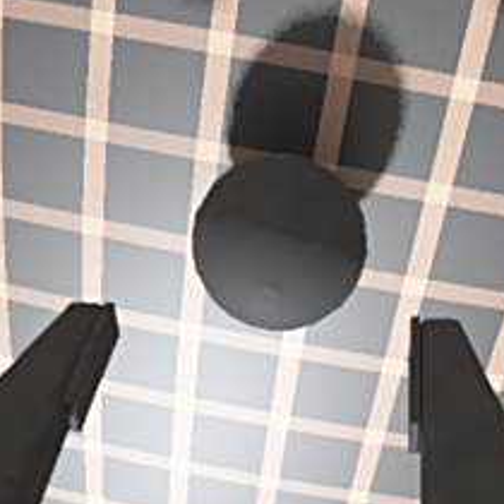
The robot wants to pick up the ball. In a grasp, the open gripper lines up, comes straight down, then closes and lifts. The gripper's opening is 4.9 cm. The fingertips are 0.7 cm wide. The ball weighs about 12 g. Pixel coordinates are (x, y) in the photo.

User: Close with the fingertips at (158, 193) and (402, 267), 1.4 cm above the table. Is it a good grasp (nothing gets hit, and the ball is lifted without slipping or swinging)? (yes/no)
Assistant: yes
